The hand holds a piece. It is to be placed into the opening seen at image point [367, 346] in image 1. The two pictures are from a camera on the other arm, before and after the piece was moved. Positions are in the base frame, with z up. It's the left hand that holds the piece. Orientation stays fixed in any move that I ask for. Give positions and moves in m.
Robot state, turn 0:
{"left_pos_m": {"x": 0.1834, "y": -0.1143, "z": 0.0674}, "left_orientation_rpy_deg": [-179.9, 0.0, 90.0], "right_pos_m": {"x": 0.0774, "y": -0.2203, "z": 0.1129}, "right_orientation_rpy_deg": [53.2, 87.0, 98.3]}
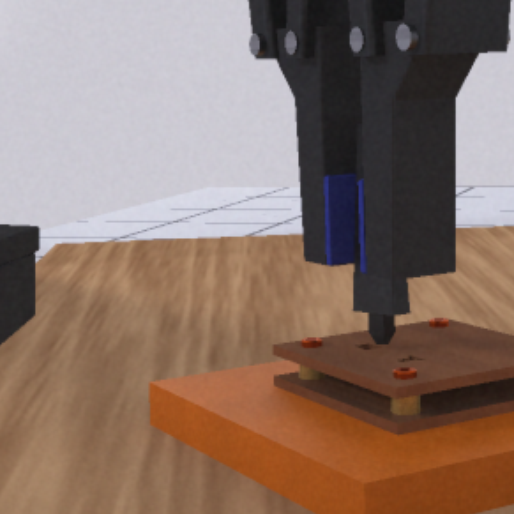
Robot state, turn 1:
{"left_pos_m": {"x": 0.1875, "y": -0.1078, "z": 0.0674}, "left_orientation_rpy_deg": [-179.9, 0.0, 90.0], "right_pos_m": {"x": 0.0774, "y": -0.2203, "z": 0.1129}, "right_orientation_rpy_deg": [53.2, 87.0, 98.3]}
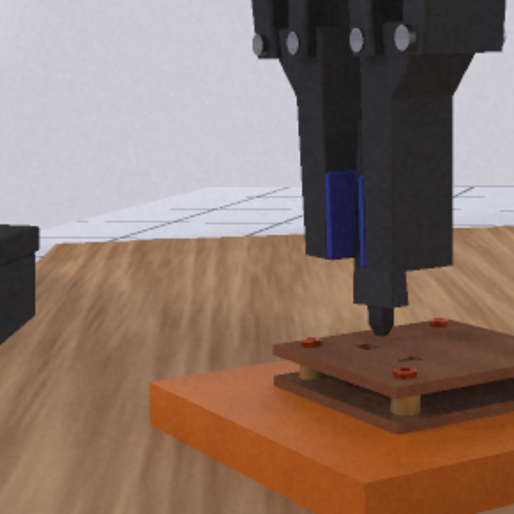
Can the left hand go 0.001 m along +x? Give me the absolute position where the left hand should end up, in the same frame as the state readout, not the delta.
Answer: {"x": 0.1885, "y": -0.1078, "z": 0.0674}
